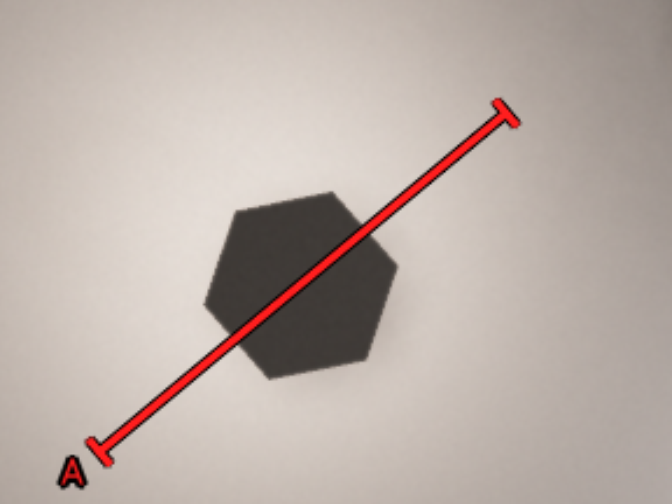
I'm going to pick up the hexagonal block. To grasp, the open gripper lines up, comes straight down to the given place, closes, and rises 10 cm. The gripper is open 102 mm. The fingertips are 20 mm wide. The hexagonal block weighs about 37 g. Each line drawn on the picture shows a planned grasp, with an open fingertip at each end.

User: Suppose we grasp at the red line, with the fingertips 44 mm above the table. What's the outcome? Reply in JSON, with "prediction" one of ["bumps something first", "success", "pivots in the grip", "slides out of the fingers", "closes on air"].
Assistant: {"prediction": "closes on air"}
